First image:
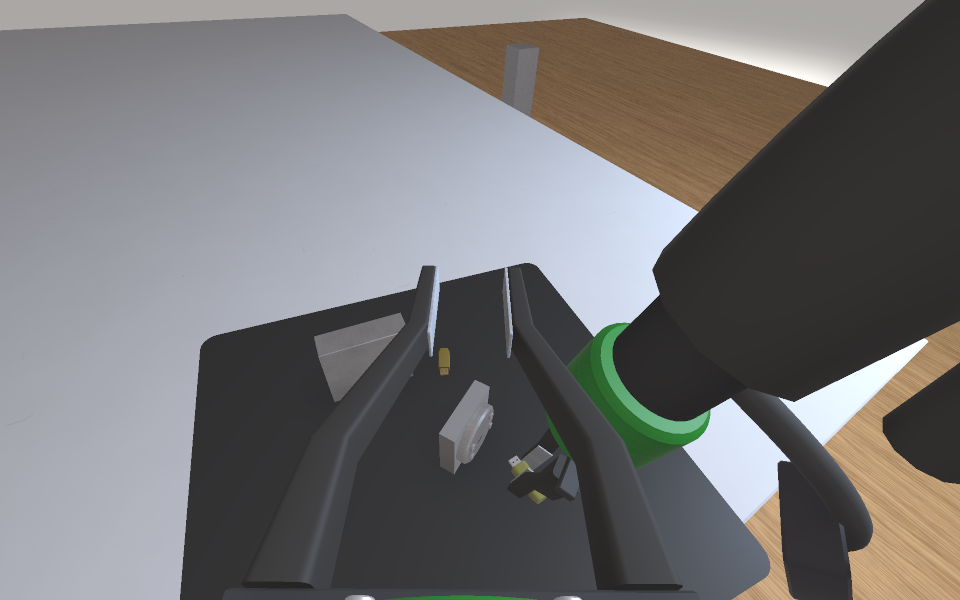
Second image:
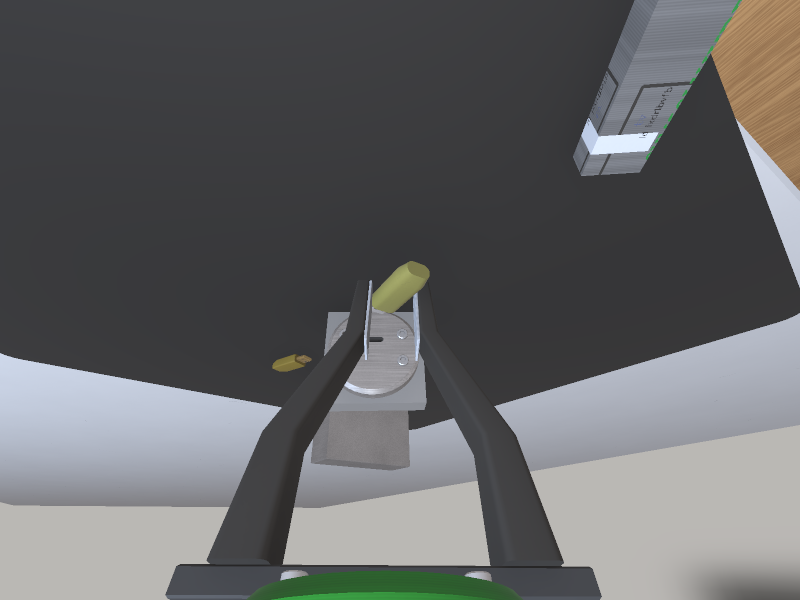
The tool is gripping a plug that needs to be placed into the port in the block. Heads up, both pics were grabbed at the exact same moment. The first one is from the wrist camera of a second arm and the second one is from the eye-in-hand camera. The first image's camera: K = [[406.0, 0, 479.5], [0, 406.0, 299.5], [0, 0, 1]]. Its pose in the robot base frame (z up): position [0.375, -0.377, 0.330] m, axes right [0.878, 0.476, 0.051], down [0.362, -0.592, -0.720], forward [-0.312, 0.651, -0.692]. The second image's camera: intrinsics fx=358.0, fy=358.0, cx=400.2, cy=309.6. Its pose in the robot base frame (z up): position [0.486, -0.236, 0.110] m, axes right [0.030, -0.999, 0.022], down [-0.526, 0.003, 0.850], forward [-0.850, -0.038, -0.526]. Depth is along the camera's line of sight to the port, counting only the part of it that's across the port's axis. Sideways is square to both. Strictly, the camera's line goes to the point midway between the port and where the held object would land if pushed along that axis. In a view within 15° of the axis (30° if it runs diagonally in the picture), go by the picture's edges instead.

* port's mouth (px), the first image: [479, 439]
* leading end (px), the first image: [512, 458]
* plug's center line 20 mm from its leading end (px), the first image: [528, 479]
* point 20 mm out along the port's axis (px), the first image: [502, 451]
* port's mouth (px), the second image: [375, 339]
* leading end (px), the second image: [376, 310]
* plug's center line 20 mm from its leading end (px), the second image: [397, 290]
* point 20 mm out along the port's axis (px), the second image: [374, 320]
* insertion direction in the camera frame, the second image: [-0.03, 0.53, 0.85]
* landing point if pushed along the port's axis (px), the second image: [377, 339]
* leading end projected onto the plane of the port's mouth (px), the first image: [479, 440]
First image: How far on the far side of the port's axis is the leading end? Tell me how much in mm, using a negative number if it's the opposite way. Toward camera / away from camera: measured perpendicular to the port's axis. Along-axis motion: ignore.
-0.5
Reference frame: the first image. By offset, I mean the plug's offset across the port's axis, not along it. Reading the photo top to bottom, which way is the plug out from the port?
Toward the bottom
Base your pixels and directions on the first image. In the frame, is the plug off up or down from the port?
down
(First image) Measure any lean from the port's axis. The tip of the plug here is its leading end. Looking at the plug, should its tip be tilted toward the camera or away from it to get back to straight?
toward
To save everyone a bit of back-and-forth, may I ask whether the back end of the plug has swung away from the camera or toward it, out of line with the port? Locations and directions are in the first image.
Toward
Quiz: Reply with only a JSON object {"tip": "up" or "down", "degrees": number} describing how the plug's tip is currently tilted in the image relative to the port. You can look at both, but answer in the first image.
{"tip": "up", "degrees": 24}
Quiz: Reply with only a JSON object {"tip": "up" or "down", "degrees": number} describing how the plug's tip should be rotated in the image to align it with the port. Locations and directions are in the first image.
{"tip": "down", "degrees": 24}
